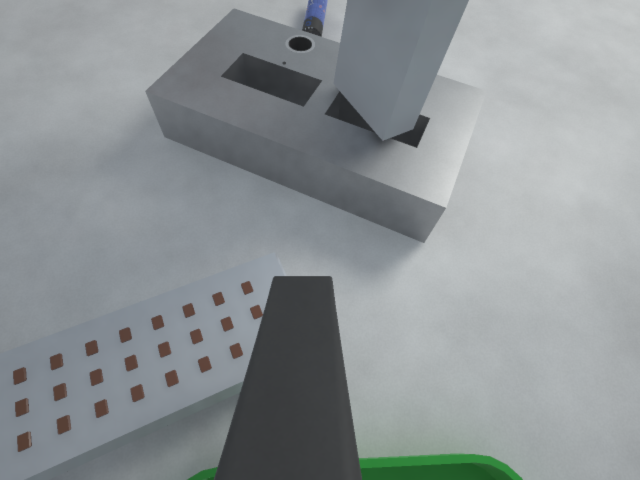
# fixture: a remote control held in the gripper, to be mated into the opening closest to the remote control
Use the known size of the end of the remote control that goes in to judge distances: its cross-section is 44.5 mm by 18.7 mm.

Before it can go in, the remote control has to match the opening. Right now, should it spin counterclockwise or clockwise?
counterclockwise
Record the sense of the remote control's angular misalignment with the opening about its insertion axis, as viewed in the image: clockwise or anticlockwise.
clockwise
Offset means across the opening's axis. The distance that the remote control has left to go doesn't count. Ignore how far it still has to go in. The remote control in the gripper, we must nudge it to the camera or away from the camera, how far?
To the camera, 4 mm.
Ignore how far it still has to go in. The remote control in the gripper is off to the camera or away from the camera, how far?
Away from the camera, 4 mm.
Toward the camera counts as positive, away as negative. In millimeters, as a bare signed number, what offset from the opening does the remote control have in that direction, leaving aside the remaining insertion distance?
-4
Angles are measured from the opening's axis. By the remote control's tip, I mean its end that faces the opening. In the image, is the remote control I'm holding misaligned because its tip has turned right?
No
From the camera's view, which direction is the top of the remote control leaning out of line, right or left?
Right
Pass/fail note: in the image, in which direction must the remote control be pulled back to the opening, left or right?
Right
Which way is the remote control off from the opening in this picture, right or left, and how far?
Left, 4 mm
